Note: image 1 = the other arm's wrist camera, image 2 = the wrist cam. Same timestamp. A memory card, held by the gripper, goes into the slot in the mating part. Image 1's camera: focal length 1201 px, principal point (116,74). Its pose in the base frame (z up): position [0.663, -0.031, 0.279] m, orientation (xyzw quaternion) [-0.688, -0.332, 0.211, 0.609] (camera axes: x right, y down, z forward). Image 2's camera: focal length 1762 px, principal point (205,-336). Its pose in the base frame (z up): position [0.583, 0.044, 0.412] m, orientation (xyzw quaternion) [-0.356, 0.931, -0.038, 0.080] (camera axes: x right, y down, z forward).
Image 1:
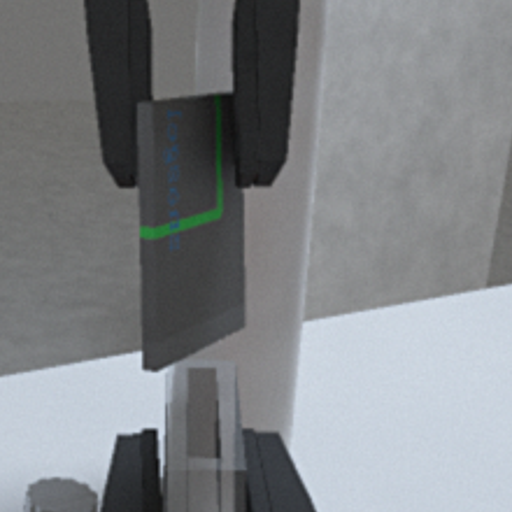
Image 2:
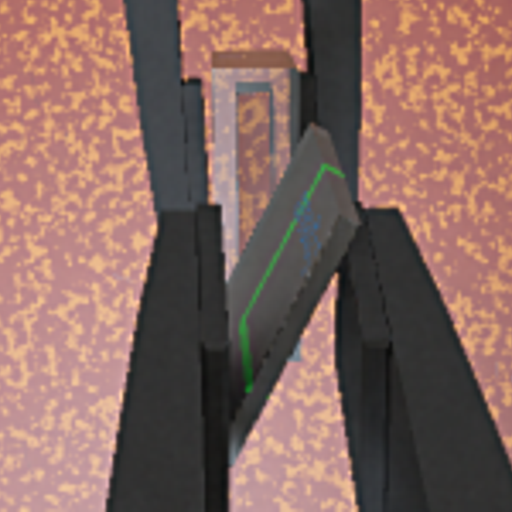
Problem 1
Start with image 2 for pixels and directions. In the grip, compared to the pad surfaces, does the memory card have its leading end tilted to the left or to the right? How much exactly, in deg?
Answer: 0°
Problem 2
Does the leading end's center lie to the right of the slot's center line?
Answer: Yes
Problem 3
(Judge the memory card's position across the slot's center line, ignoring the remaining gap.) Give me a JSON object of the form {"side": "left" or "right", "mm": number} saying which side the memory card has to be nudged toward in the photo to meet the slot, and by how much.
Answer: {"side": "left", "mm": 0.7}
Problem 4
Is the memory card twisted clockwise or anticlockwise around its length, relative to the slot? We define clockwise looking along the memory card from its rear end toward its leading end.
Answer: Clockwise
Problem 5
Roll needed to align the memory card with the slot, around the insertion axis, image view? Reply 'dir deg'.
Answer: ccw 28
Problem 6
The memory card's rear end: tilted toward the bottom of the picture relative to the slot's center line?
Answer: Yes
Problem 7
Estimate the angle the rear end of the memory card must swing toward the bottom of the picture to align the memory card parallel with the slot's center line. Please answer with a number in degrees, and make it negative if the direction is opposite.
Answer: -7
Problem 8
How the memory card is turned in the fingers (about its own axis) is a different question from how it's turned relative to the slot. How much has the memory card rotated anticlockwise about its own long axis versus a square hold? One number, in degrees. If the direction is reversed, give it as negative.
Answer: -28
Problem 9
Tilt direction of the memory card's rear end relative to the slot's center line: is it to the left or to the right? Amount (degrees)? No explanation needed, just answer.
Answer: 1° right
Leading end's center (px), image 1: (197,348)
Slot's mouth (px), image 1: (202,409)
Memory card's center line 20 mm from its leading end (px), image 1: (194,191)
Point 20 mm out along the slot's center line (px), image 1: (203,258)
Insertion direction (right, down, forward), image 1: [0.01, 0.99, 0.17]
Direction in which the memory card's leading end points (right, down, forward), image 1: [0.02, 1.00, 0.04]
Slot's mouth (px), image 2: (256,213)
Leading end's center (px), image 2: (266,227)
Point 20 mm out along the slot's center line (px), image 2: (262,249)
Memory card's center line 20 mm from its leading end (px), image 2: (277,293)
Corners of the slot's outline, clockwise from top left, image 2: (237,93), (273,92), (276,336), (239,336)
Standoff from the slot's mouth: 8.2 mm
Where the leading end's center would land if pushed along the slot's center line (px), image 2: (263,213)
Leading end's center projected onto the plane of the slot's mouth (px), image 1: (197,408)
